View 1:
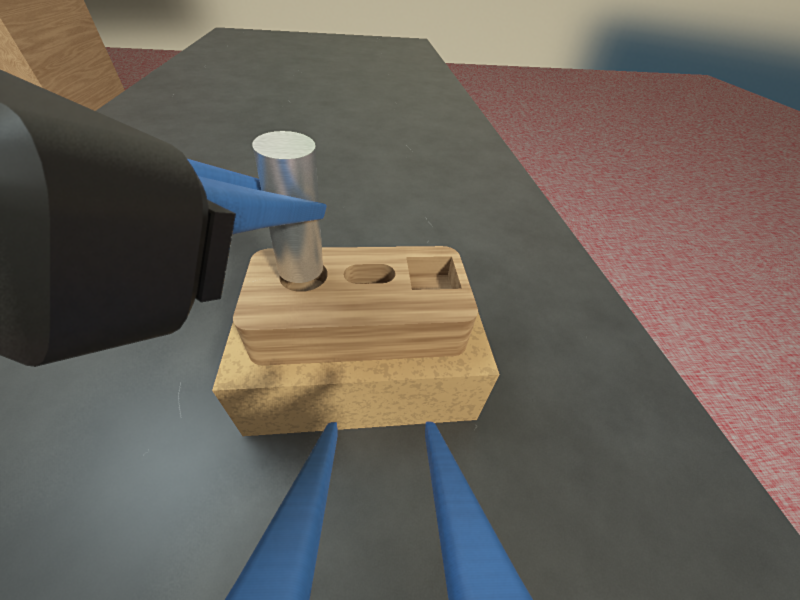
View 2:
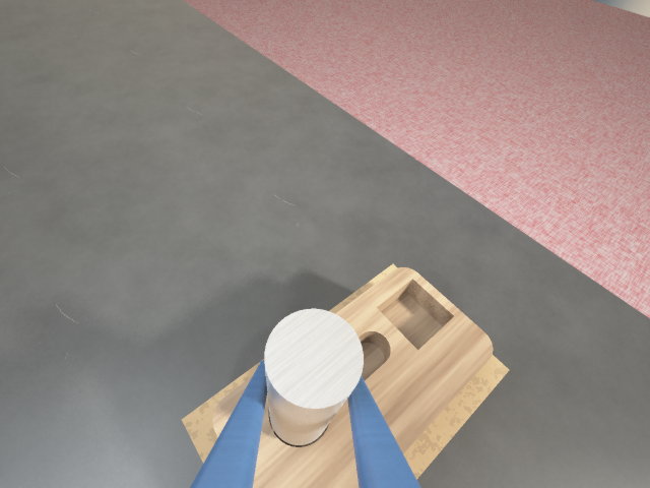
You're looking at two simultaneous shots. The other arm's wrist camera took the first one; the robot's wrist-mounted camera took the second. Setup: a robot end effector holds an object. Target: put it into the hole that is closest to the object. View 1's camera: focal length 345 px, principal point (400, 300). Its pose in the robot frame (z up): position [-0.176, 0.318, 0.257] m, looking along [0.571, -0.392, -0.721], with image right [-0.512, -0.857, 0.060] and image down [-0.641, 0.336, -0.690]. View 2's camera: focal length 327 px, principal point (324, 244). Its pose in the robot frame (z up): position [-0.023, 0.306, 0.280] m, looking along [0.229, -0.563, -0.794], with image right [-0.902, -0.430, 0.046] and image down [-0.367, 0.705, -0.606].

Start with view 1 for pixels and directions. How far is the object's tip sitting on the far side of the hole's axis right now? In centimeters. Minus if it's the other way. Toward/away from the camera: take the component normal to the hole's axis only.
-0.1
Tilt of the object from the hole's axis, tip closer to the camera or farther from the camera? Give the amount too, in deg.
3 deg farther
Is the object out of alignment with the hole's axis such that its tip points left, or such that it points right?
left
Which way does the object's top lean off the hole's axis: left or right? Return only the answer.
right
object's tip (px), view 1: (300, 267)
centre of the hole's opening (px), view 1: (303, 275)
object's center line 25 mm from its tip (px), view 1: (296, 235)
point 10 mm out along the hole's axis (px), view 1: (301, 263)
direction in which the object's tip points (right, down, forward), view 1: [-0.12, 0.66, 0.74]
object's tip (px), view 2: (299, 410)
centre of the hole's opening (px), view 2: (300, 410)
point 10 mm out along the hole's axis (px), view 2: (299, 406)
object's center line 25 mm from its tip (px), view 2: (303, 398)
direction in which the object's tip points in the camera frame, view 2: [-0.11, 0.61, 0.79]
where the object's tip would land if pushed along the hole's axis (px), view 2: (300, 413)
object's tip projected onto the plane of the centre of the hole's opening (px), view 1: (302, 276)
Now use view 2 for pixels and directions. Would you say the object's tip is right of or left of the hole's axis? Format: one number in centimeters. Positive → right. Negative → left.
0.0
